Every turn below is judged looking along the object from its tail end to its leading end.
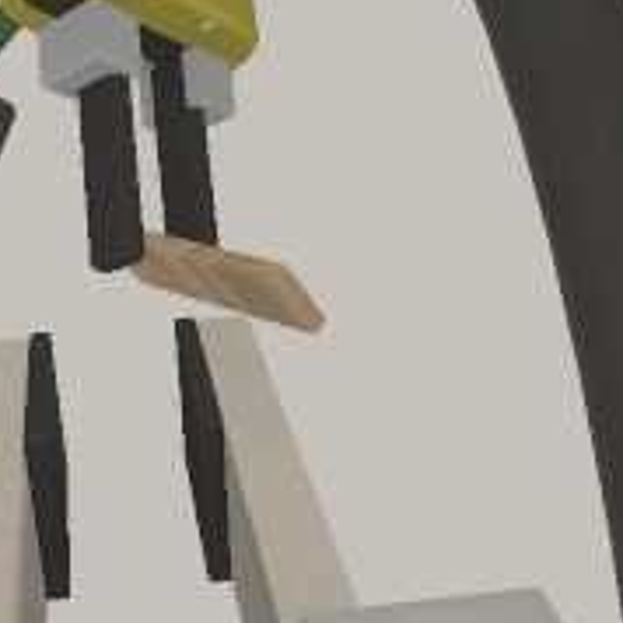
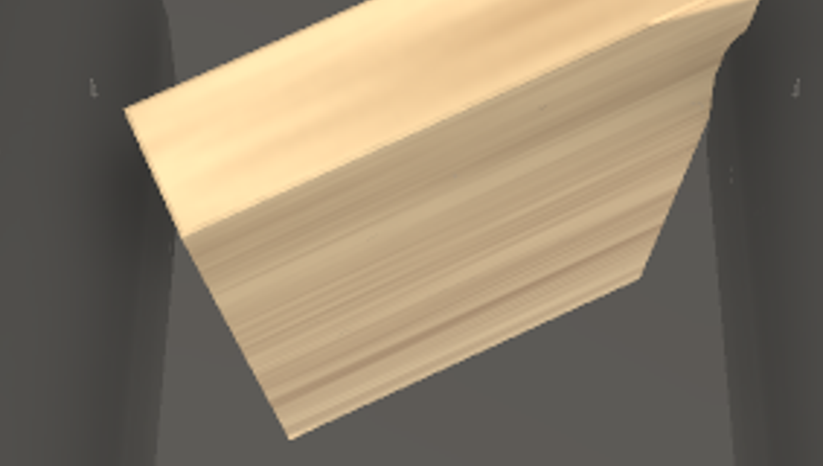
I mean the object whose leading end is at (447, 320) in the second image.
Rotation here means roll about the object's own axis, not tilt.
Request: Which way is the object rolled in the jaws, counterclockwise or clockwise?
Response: Counterclockwise
